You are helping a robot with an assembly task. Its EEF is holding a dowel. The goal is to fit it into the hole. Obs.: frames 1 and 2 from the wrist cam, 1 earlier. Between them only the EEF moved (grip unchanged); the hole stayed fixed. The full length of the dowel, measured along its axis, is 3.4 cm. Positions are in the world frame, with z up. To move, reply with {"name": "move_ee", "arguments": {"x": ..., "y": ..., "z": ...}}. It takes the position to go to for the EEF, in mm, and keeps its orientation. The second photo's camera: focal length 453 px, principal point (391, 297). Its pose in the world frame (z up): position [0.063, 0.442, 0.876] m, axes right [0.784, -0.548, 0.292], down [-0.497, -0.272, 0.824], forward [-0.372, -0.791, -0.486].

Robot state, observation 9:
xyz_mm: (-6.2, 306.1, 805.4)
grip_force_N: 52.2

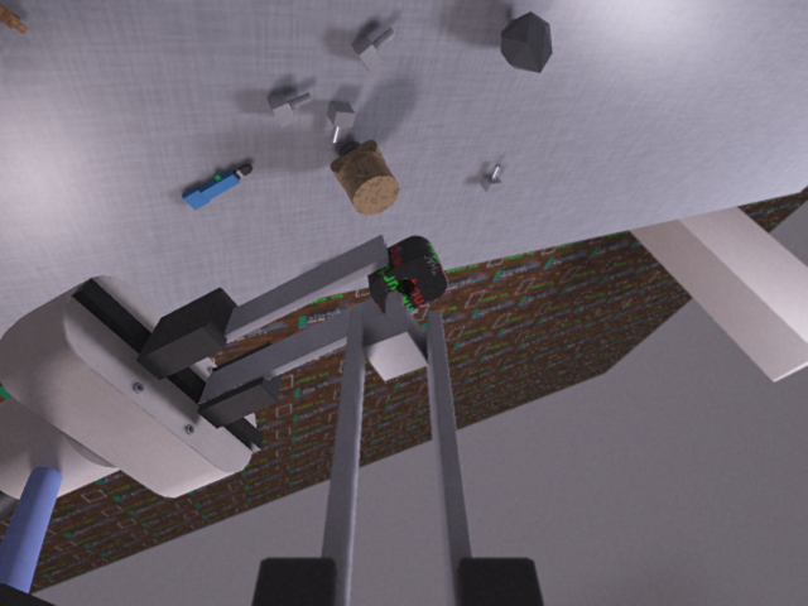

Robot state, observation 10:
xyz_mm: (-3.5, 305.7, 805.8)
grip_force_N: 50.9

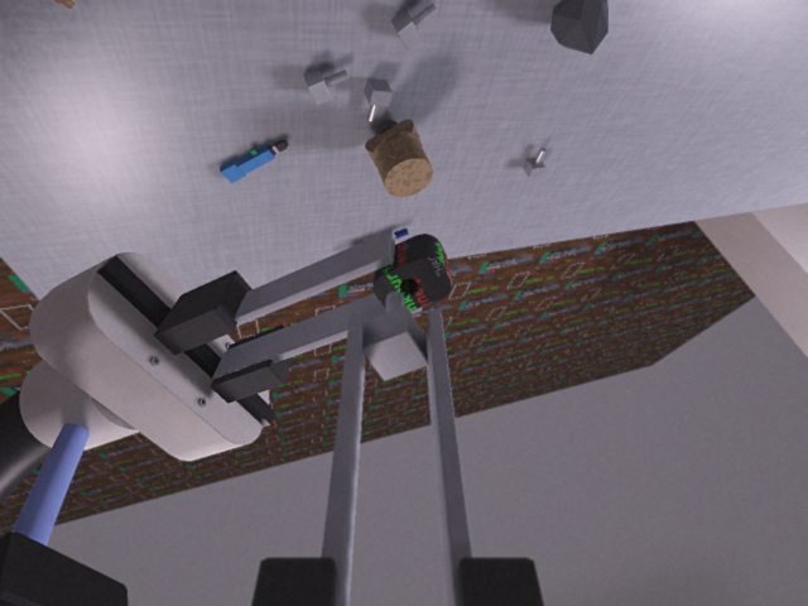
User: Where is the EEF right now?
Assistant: (-3.5, 305.7, 805.8)

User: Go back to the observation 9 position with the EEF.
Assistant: {"name": "move_ee", "arguments": {"x": -6.2, "y": 306.1, "z": 805.4}}
